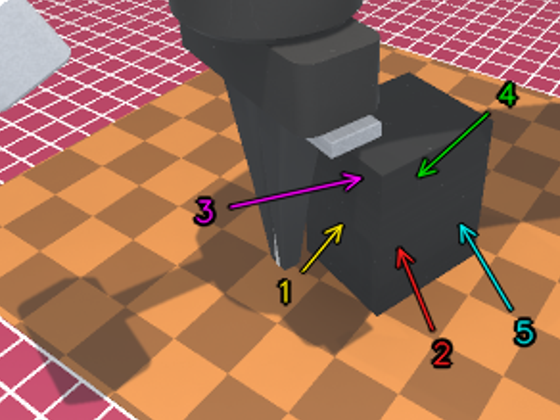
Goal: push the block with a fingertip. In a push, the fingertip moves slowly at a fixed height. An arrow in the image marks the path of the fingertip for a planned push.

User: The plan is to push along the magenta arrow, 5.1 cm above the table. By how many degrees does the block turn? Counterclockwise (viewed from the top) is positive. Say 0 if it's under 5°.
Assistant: 0
